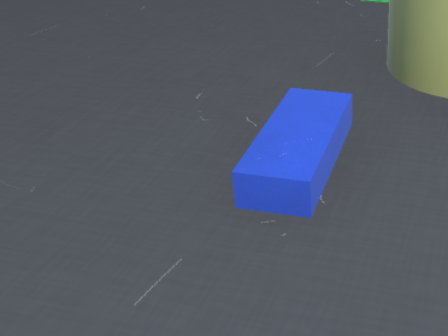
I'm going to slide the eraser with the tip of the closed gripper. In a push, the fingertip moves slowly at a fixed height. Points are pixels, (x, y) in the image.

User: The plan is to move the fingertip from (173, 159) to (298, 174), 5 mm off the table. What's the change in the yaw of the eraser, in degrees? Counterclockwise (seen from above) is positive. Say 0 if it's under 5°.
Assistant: 38
